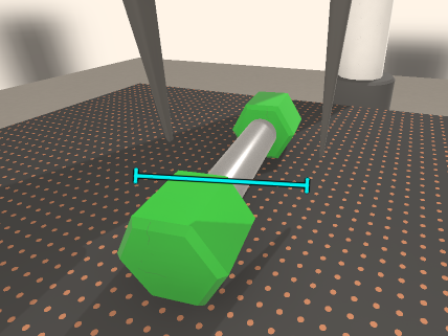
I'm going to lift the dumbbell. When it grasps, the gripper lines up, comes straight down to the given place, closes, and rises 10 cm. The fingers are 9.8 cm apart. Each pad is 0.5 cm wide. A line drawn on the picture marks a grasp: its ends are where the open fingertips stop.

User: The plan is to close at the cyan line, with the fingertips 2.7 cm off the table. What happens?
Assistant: It slips out of the fingers as they lift.
